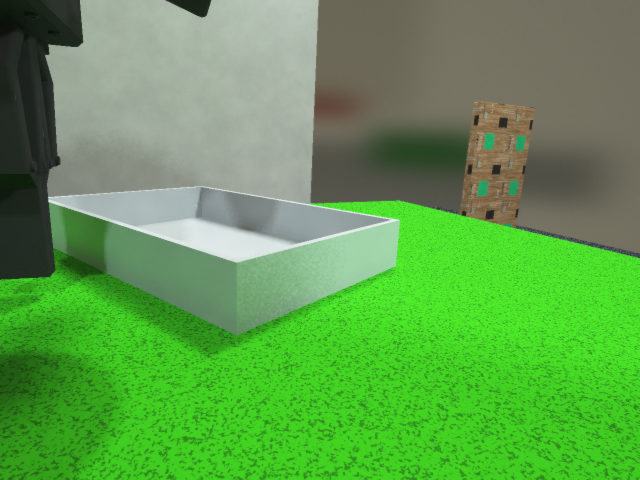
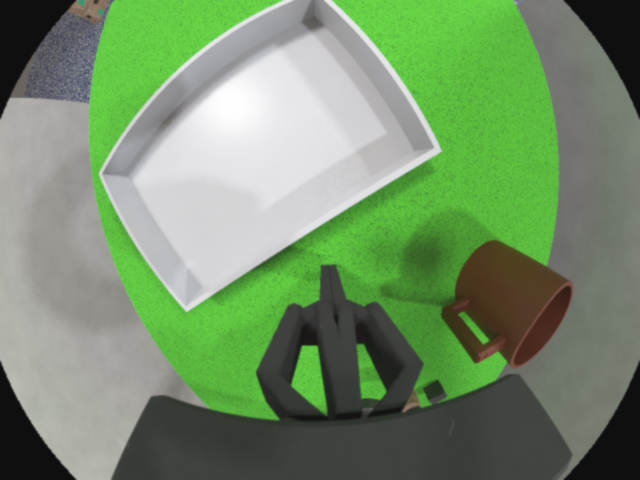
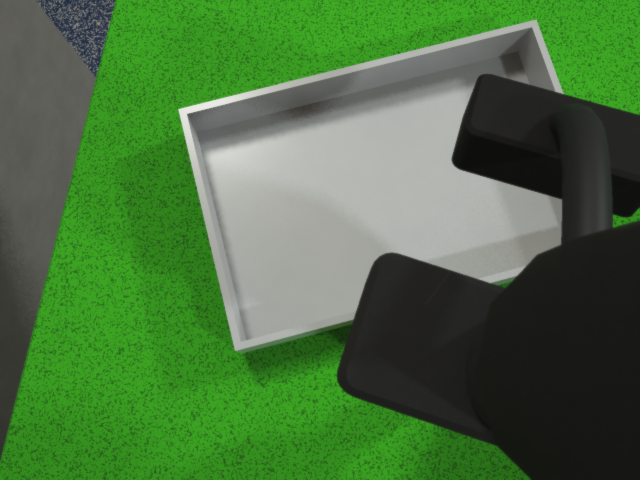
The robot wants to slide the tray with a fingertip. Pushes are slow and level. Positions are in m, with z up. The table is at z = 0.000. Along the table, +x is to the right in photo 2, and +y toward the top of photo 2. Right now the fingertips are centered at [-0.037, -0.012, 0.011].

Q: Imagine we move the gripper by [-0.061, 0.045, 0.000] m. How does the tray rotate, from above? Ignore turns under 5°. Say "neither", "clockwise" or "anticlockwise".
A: clockwise
